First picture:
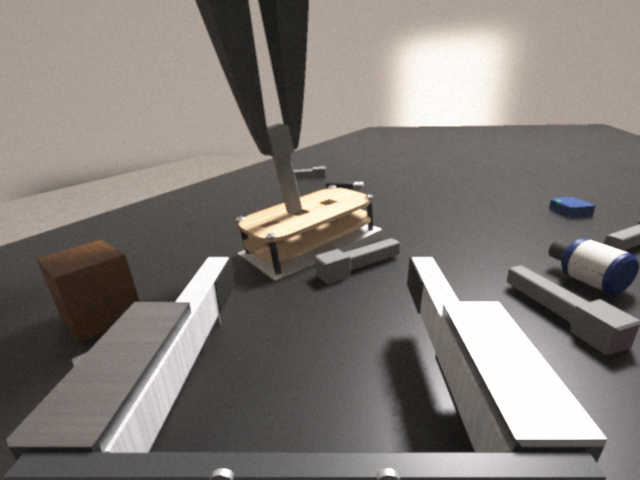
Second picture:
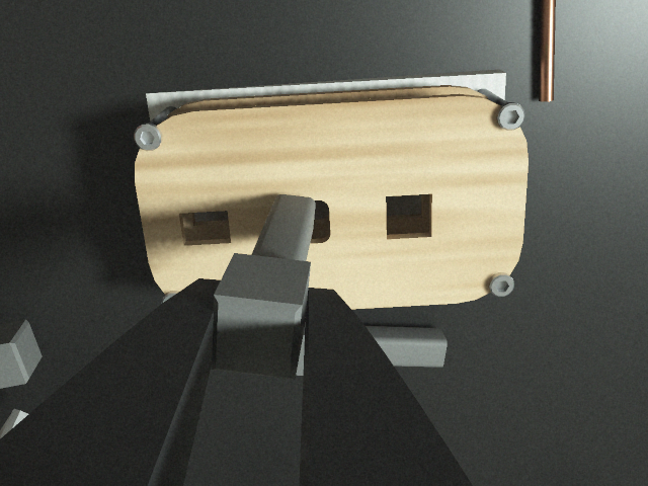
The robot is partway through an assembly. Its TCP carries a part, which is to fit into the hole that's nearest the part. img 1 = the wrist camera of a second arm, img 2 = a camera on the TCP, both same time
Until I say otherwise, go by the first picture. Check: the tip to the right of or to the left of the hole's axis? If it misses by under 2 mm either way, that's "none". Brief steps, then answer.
Tip at (294, 210), hole at (300, 212)
Gap along the axis ≈ 2.3 mm
Pushed straight in, it lands at (294, 212)
Its miss has a component of 5.7 px to the left
Scale that way ≈ 1.31 px/mm
Offset = 5.7 / 1.31 = 4.4 mm
=> left
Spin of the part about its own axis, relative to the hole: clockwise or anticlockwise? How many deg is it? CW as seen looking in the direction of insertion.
9 deg clockwise
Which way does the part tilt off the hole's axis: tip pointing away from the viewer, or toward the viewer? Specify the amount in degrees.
2 deg away
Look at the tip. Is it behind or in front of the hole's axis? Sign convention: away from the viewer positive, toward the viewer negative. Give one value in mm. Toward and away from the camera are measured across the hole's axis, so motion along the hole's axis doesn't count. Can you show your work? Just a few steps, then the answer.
The first picture: tip at (294, 210), hole at (300, 212)
The second picture: tip at (294, 215), hole at (307, 222)
Let g be the gap along the axis, d the offset away from the first picture's camera, and s the offset to the right in the first picture
s ≈ -4.3 mm
In the first picture it looks 2.5 mm out along the axis: 0.94 g + 0.35 d = 2.5
In the second picture it looks -1.9 mm out along the axis: 0.35 g - 0.85 d + 0.4 s = -1.9
Solving: g = 2.2 mm, d = 1.1 mm
=> 1.1
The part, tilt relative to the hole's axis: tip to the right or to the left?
right
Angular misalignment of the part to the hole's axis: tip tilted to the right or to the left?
right
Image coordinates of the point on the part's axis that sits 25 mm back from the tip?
(286, 179)
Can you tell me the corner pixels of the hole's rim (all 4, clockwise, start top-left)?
(289, 213), (302, 208), (311, 211), (298, 216)
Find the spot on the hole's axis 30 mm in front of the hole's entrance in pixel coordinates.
(294, 174)
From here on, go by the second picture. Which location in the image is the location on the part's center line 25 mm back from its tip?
(282, 252)
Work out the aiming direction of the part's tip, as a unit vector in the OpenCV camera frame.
[0.06, -0.38, 0.92]
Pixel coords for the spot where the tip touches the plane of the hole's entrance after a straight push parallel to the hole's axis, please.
(294, 212)
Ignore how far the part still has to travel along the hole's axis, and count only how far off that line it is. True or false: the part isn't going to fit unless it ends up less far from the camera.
False
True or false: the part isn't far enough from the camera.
True
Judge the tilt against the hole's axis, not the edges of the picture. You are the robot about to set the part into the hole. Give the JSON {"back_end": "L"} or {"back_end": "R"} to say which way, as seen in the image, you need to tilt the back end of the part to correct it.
{"back_end": "R"}
